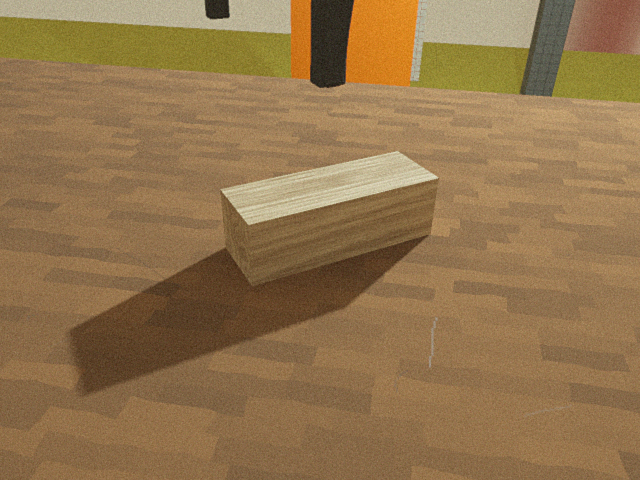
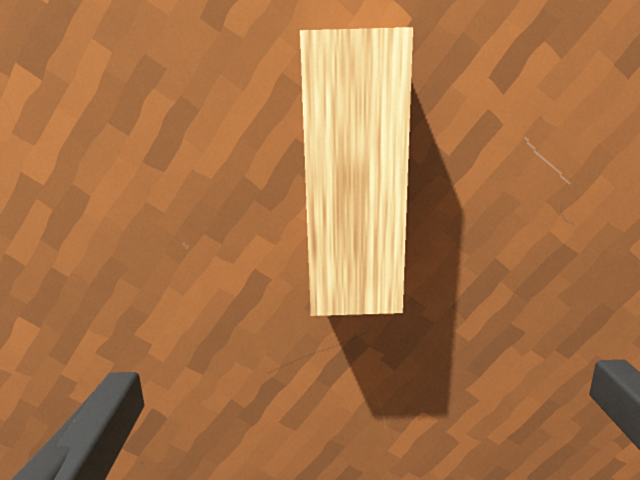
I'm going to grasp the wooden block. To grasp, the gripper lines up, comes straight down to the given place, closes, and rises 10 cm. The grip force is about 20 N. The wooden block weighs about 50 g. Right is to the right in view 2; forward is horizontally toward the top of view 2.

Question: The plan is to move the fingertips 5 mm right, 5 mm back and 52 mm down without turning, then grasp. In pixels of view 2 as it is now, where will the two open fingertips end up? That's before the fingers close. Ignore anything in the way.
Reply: (218, 297) and (505, 290)

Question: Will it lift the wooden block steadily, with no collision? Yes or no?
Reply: No

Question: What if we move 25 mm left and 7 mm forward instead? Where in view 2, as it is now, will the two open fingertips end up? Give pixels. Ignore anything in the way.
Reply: (10, 361) and (473, 350)
